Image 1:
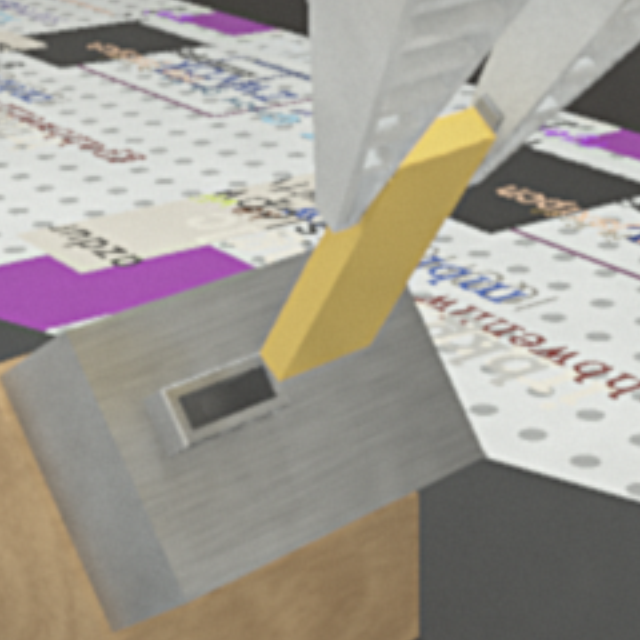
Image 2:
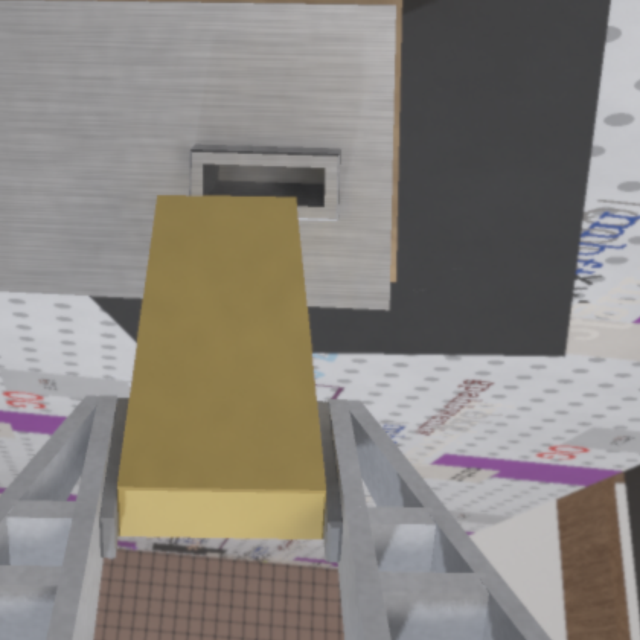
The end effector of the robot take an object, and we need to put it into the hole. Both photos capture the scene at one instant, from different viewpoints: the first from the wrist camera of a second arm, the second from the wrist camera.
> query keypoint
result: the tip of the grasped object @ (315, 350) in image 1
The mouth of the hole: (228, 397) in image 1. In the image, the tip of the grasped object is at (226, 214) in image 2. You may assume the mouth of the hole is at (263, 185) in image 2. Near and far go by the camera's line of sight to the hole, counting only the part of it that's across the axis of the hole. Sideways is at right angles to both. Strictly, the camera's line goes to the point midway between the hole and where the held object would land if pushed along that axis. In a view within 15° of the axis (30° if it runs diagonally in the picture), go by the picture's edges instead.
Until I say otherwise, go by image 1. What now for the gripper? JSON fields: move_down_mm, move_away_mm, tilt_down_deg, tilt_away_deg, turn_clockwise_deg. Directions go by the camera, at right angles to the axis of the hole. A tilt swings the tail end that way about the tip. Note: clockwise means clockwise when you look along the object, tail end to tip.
{"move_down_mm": -0.1, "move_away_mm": -3.5, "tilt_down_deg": 20, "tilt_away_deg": 4, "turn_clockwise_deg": -1}
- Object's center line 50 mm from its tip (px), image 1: (422, 162)
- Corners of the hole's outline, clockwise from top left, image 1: (177, 397), (262, 364), (277, 396), (192, 431)
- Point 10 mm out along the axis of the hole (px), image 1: (258, 380)
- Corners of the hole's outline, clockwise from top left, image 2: (202, 163), (325, 167), (324, 207), (202, 203)
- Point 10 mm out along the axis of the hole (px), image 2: (258, 196)
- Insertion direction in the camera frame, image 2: [0.11, -0.05, 0.99]
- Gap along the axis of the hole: 23.3 mm
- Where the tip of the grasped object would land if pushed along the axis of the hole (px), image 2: (242, 186)
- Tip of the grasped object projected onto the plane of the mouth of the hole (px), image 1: (242, 390)
